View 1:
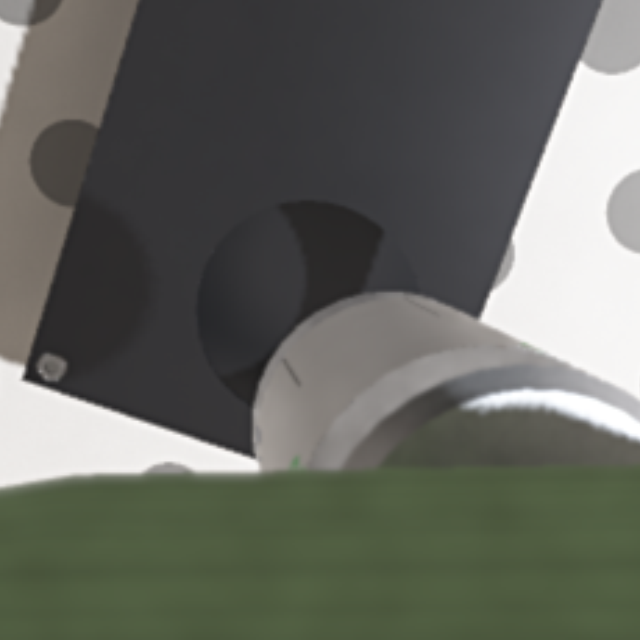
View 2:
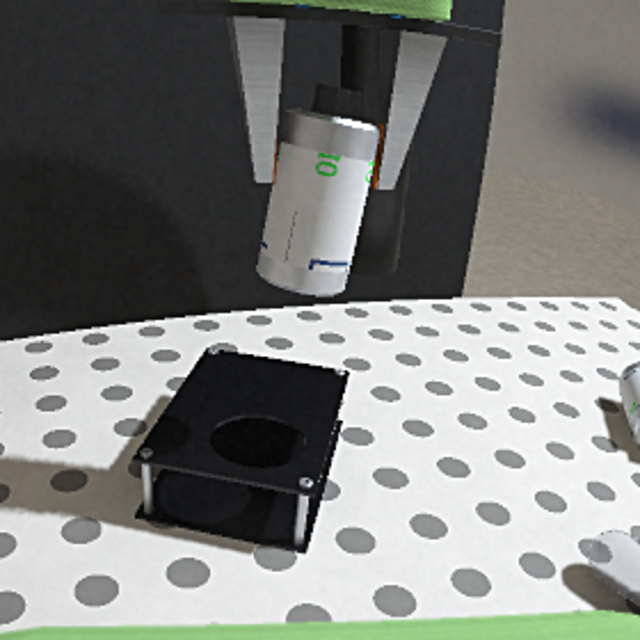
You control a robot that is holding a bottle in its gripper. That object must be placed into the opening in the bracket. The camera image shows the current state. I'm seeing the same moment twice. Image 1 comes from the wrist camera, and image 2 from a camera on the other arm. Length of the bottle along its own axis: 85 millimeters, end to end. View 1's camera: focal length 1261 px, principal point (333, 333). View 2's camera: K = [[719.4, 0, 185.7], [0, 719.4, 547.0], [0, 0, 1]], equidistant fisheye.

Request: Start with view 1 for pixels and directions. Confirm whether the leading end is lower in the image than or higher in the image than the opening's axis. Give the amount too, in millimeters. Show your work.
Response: Leading end at (383, 422), opening at (308, 313)
Gap along the axis ≈ 80.6 mm
Pushed straight in, it lands at (374, 314)
Its miss has a component of 0.4 px toward the bottom of the picture
Scale that way ≈ 4.78 px/mm
Offset = 0.4 / 4.78 = 0.1 mm
Answer: 0.1 mm lower
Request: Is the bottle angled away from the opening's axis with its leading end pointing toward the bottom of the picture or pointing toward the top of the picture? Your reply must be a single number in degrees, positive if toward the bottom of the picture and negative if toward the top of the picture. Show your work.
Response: Leading end at (383, 422)
20 mm back along its center line: (410, 452)
If it were straight, that would be at (387, 465)
The difference has a component of 12.4 px toward the top of the picture
At about 7.54 px/mm, that's 12.4 / 7.54 = 1.6 mm
Its tail end leans asin(1.6 / 20) = 5° that way, so its leading end points toward the bottom of the picture
Answer: +5
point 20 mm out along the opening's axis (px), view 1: (304, 333)
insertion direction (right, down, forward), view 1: [0.01, -0.21, 0.98]
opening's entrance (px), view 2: (257, 439)
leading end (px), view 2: (299, 282)
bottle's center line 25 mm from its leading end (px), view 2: (311, 226)
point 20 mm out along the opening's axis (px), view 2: (260, 403)
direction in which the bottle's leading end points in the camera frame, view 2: [-0.14, 0.79, 0.60]
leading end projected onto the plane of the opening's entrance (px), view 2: (285, 439)
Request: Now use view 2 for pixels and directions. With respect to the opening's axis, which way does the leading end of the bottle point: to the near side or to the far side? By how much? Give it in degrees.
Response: 6° to the near side
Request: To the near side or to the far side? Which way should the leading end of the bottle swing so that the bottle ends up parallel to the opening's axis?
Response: far side
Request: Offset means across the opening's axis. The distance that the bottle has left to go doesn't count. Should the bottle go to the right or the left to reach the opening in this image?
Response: The left
